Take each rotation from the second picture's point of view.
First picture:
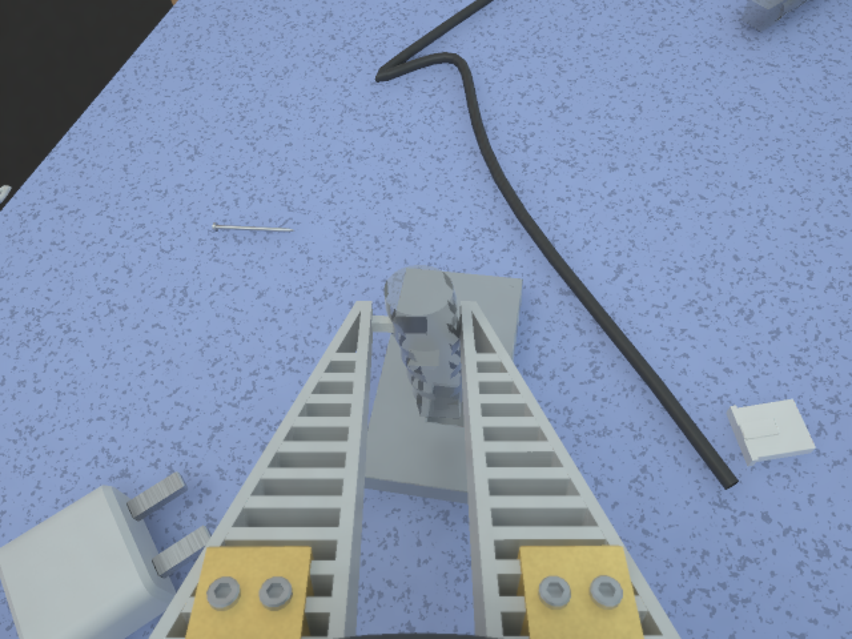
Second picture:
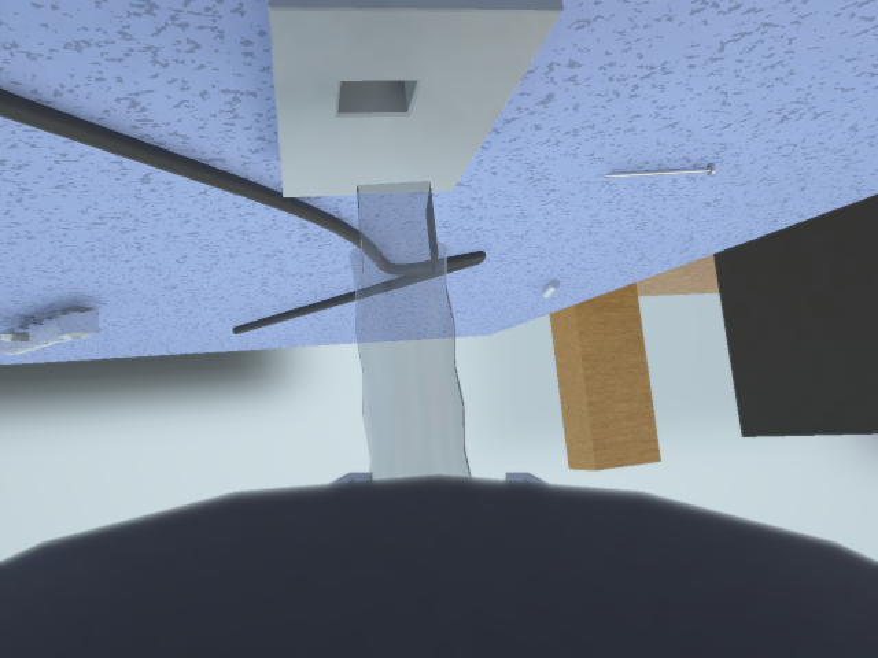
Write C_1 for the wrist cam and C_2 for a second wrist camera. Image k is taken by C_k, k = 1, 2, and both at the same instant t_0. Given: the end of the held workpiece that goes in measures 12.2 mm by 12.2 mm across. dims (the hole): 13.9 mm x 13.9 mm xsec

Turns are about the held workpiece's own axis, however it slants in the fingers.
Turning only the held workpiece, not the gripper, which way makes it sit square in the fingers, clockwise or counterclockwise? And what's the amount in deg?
5° counterclockwise
